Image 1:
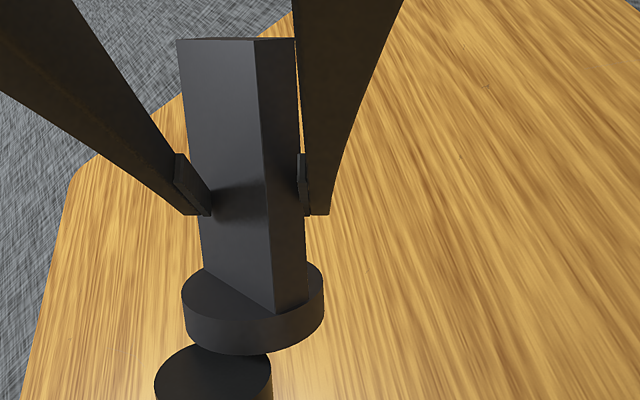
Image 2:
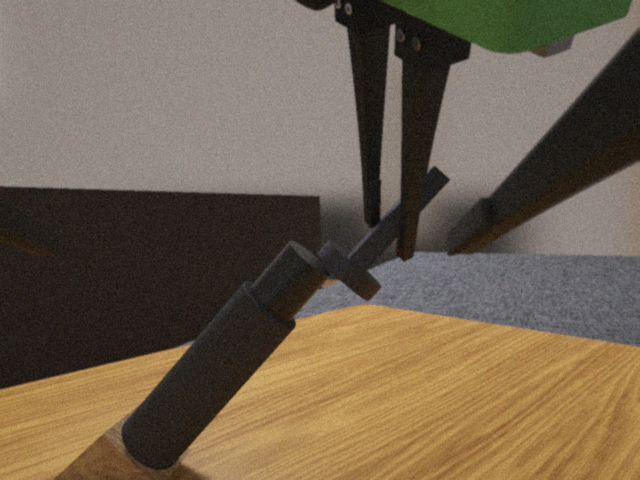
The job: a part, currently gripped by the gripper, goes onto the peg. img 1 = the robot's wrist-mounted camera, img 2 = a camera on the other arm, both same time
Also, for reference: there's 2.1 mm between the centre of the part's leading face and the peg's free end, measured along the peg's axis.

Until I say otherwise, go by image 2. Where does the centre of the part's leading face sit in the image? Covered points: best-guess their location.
(343, 276)
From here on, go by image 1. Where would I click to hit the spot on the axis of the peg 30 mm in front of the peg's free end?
(198, 253)
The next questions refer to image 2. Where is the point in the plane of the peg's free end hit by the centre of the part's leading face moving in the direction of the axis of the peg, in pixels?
(340, 279)
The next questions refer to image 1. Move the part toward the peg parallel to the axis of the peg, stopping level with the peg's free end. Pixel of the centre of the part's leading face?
(256, 322)
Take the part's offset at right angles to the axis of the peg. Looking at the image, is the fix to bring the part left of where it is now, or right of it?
The fix is to bring it left.
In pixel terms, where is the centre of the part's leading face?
(255, 315)
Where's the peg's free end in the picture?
(213, 373)
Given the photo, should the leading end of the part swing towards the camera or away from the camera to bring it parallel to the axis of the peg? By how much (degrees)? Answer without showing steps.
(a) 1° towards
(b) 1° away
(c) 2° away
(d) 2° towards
c
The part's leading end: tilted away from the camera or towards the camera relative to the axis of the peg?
towards
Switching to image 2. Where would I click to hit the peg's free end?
(310, 258)
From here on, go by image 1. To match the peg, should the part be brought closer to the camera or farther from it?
Closer
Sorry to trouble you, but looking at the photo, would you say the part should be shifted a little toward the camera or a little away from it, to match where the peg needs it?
toward
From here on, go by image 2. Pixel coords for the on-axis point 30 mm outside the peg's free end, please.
(351, 211)
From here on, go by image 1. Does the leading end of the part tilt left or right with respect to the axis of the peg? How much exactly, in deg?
0°
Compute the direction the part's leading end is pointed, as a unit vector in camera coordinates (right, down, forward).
[0.04, 0.94, 0.33]
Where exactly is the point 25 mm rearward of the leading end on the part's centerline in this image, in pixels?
(247, 224)
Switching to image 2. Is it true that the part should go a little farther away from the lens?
No
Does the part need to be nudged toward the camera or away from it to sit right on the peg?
Toward it
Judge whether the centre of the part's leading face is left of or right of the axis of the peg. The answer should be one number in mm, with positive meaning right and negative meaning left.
+18.0
